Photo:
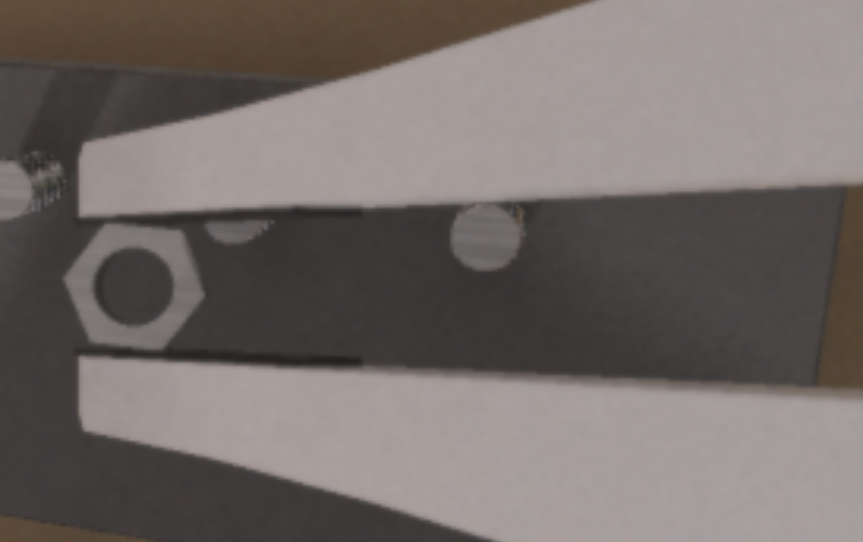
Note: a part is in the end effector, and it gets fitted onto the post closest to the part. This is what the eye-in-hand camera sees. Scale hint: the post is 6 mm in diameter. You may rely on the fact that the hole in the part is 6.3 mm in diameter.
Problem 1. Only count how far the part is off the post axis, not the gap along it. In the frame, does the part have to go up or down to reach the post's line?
It has to go up in the frame.

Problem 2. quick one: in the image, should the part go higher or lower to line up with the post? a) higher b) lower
a

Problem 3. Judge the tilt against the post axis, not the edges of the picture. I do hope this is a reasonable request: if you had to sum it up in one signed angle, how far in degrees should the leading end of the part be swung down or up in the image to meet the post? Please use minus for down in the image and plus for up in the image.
+9°

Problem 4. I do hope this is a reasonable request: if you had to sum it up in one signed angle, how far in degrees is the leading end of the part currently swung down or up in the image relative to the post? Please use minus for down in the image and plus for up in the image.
-9°

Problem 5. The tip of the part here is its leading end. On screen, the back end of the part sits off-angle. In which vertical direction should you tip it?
Down

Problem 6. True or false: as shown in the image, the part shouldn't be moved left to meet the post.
True
